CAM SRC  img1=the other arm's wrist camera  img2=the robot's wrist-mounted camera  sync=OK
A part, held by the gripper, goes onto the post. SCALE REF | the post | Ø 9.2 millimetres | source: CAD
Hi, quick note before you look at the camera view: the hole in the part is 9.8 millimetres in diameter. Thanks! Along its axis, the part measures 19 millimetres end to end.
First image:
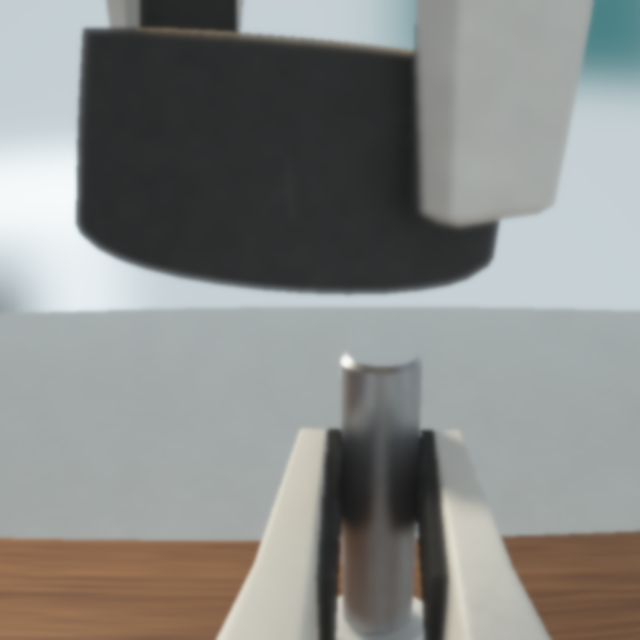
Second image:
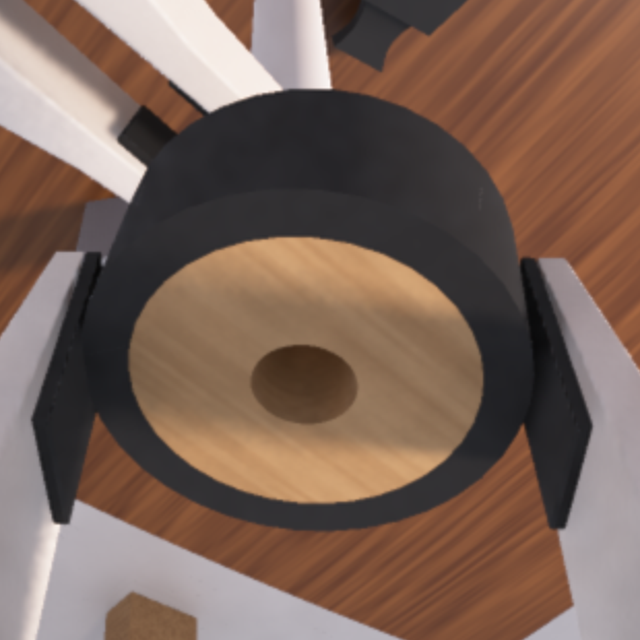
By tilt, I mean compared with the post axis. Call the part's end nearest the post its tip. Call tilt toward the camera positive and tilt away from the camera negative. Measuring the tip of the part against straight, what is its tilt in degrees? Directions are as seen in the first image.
-3°
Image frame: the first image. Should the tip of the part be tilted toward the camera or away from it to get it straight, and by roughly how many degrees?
Toward the camera, 3°
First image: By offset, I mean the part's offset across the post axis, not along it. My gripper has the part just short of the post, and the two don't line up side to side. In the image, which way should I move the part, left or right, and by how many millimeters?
Right, 10.2 mm
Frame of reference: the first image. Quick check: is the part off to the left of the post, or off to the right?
It's off to the left.
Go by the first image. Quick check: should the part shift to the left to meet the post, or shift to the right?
It should shift to the right.
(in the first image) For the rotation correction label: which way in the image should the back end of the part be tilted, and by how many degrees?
Left, 6°
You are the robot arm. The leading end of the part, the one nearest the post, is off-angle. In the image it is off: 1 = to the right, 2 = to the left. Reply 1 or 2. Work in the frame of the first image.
2
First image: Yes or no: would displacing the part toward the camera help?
No
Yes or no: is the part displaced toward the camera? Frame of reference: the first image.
Yes
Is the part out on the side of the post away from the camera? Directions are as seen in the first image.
No
